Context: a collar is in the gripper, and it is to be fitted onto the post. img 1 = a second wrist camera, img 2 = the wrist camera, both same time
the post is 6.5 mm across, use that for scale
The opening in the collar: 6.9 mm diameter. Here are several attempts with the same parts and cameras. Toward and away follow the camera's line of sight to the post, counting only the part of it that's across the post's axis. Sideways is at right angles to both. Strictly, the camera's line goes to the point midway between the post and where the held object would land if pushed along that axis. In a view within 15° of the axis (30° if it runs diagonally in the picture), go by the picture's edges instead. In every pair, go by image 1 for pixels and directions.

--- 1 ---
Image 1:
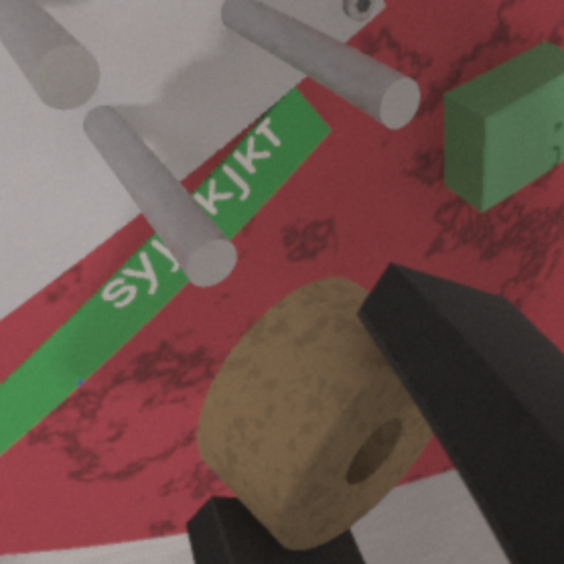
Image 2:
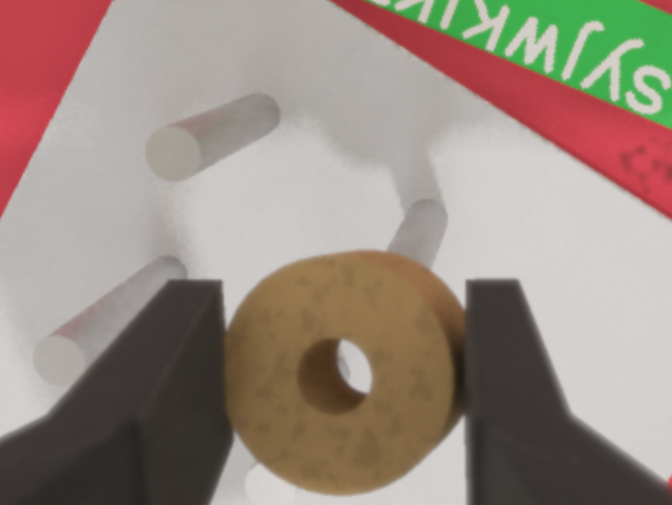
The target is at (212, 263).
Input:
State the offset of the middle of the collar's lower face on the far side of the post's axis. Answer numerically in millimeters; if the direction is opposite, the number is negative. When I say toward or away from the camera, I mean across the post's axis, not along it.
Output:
-1.2
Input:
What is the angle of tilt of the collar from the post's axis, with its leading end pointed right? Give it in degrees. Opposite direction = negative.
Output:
-12
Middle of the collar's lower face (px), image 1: (287, 379)

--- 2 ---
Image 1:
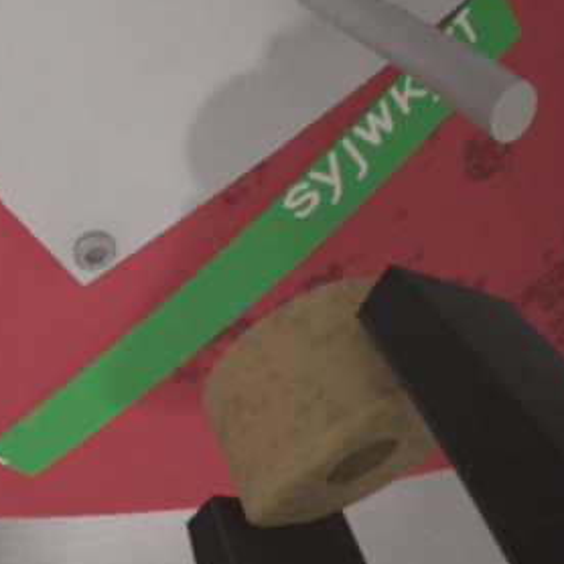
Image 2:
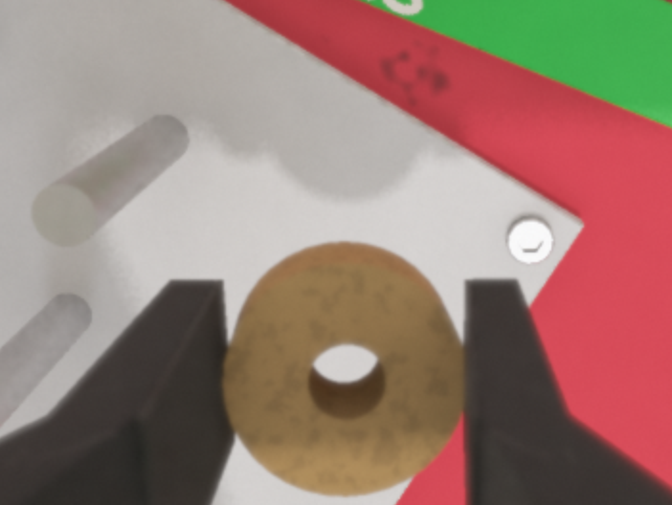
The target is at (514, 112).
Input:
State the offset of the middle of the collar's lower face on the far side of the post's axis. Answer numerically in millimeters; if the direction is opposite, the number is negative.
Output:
-3.5
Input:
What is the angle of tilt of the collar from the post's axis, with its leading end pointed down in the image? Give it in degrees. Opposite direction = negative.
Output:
-4
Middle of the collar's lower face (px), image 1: (308, 357)
